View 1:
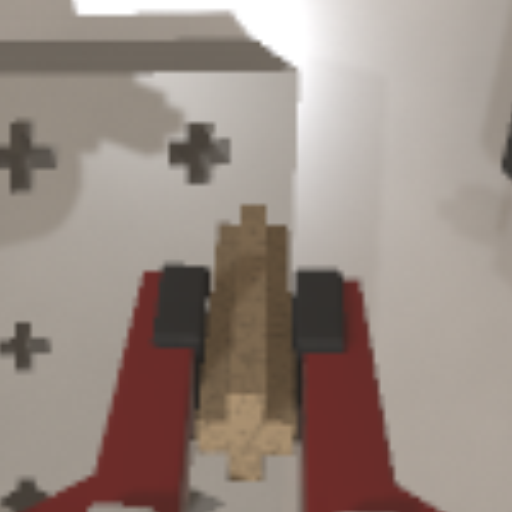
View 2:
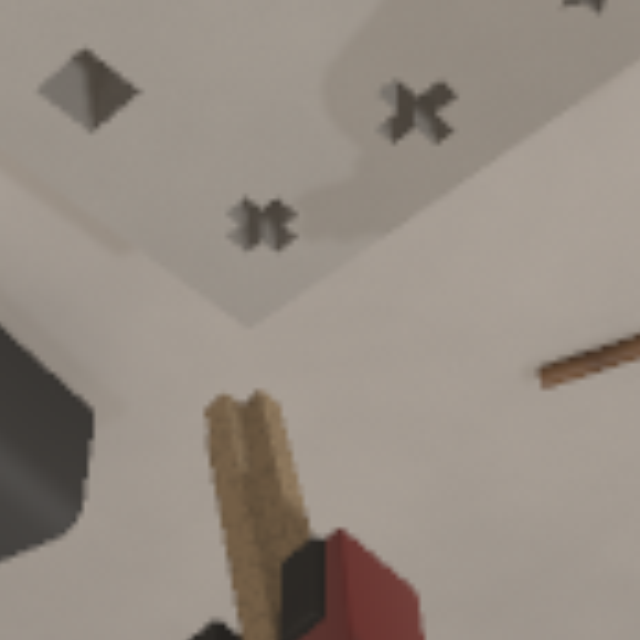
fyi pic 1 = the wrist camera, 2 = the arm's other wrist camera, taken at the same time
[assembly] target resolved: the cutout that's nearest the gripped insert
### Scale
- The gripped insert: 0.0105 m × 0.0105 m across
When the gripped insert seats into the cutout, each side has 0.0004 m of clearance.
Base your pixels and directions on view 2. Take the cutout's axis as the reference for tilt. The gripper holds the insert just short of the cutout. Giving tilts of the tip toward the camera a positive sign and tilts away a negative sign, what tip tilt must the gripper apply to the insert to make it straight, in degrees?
+11°
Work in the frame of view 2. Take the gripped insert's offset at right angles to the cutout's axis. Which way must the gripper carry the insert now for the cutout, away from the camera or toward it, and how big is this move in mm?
Away from the camera, 2.0 mm.
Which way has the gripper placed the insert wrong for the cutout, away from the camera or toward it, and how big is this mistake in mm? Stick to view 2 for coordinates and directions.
Toward the camera, 2.0 mm.
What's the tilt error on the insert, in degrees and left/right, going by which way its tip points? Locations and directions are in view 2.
9° left
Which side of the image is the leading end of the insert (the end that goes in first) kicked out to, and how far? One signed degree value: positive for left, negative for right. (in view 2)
9°
